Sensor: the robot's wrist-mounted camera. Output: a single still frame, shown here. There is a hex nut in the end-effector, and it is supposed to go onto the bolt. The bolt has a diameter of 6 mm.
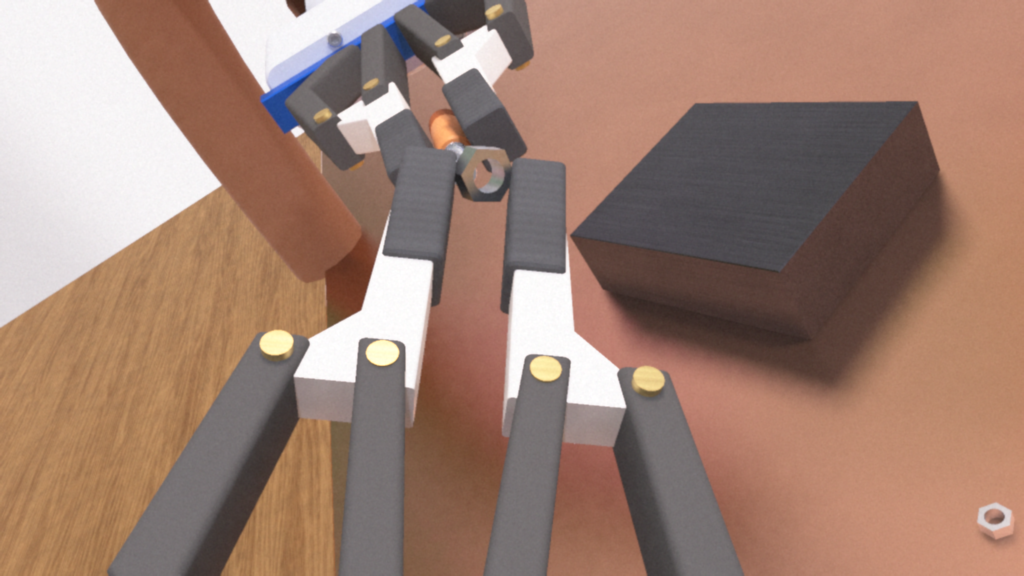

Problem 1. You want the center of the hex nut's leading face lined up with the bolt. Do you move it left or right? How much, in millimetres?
left, 1.7 mm

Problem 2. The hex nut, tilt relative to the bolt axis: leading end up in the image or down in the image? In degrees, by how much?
down, 3 deg

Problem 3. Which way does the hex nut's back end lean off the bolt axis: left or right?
right

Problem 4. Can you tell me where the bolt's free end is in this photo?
(462, 173)

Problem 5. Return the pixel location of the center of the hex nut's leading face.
(477, 172)

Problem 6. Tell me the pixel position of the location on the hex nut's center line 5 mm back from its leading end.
(488, 175)

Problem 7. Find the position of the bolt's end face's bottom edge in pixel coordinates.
(463, 187)

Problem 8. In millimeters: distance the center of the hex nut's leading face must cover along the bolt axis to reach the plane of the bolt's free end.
Hard to tell when looking along the axis: roughly 8 to 27 mm. A look from the side would settle it.

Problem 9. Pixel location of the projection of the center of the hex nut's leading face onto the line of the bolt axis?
(468, 187)

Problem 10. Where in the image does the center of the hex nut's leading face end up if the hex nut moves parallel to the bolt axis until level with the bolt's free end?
(471, 158)
